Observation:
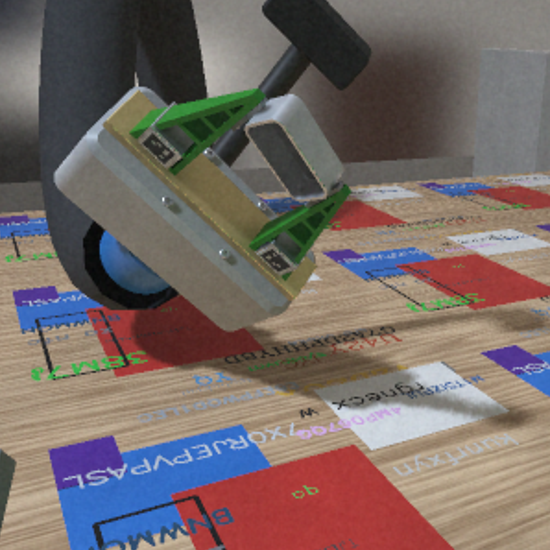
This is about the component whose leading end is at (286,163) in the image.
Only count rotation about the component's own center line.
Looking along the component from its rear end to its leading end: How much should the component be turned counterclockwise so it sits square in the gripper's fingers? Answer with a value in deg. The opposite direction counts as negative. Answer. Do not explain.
-16
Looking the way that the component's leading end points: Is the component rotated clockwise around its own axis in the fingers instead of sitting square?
no
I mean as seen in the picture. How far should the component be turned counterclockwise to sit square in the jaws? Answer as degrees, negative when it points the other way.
16
